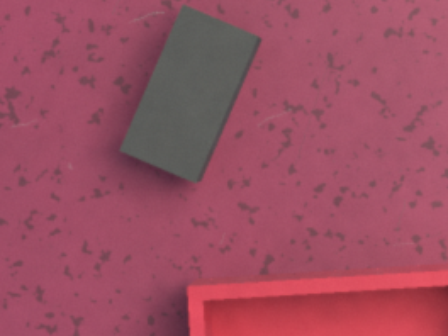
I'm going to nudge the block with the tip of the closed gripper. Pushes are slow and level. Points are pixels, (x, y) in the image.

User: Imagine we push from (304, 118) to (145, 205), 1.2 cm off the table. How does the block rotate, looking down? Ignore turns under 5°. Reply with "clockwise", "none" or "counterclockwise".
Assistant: clockwise
